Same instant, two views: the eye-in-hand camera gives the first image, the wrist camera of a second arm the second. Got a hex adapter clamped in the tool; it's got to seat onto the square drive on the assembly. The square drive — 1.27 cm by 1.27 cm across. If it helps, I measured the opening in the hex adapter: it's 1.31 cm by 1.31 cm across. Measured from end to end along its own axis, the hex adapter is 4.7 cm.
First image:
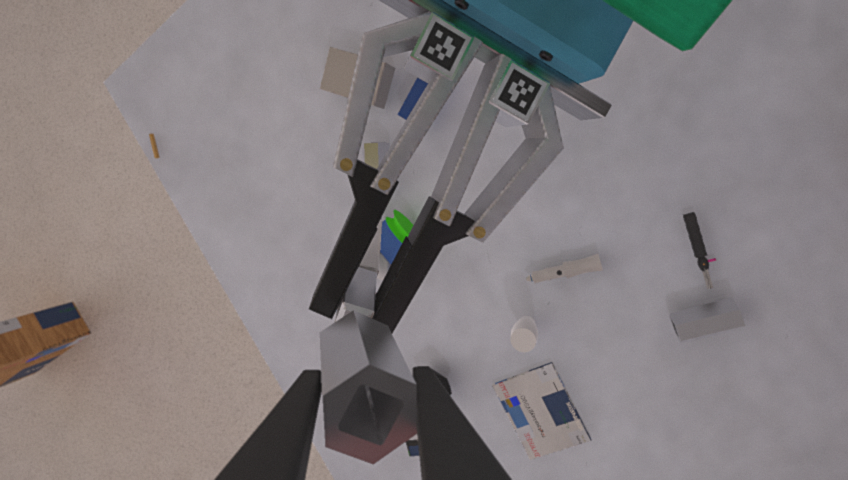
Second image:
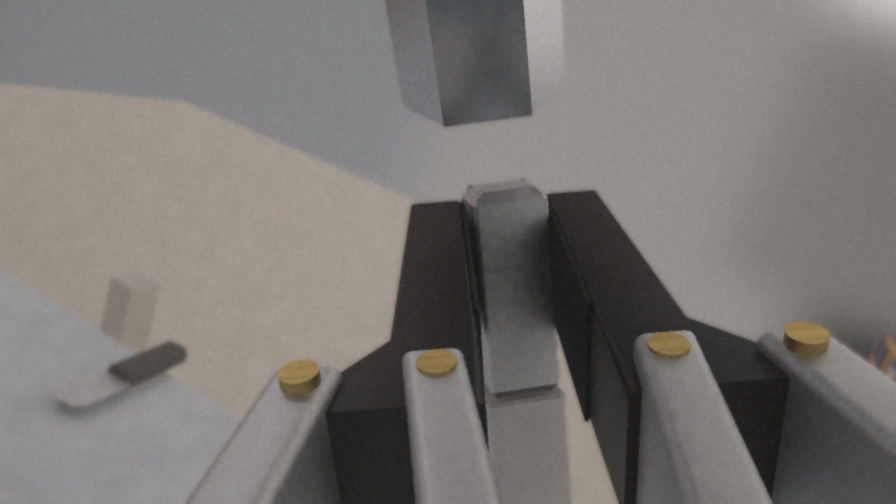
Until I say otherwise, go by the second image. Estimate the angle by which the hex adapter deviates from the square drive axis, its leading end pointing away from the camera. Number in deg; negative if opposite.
16

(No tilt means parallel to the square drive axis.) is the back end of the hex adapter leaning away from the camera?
no

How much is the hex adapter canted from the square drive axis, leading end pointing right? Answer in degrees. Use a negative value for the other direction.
1

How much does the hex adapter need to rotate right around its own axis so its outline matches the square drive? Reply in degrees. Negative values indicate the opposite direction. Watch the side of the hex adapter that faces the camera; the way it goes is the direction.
10

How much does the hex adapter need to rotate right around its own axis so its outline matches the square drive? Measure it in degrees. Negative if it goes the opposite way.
10
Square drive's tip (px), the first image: (353,322)
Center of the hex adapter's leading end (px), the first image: (355,347)
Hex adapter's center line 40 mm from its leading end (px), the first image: (368,401)
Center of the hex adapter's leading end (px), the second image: (483,96)
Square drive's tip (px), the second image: (502,185)
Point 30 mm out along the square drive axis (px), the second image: (486,2)
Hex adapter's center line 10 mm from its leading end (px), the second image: (477,36)
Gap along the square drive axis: 15.2 mm
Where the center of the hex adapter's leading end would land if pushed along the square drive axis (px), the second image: (491,186)
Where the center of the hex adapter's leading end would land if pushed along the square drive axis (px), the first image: (358,324)
